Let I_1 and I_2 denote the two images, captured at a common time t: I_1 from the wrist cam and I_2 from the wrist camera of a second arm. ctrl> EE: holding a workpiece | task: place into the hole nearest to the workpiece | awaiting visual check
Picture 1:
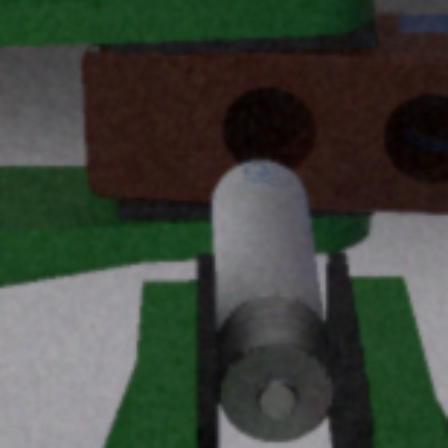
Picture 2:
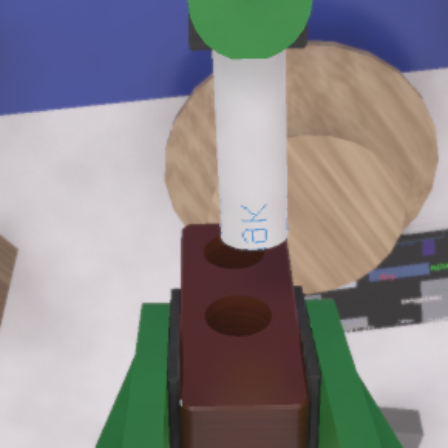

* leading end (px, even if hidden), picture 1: [259, 203]
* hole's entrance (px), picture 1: [269, 131]
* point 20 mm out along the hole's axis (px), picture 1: [245, 201]
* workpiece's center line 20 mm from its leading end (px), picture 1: [266, 280]
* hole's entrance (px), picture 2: [238, 315]
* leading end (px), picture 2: [254, 237]
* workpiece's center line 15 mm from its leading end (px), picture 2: [251, 146]
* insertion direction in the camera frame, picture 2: [0.03, 0.80, 0.60]
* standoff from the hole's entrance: 14.7 mm
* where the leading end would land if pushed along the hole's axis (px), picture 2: [253, 312]
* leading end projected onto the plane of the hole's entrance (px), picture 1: [276, 152]

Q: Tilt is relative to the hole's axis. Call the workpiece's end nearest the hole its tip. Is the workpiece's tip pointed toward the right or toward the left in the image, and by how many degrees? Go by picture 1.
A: Toward the left, 8.7°

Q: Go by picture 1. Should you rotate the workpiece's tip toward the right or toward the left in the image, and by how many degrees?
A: Toward the right, 8.7°

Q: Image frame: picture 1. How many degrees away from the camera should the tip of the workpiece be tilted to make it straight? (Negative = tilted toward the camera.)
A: -4.5°

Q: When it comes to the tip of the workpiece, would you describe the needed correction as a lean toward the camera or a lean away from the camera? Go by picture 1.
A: Toward

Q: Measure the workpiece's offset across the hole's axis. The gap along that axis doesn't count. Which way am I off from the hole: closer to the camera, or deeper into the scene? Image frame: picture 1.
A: Deeper into the scene.
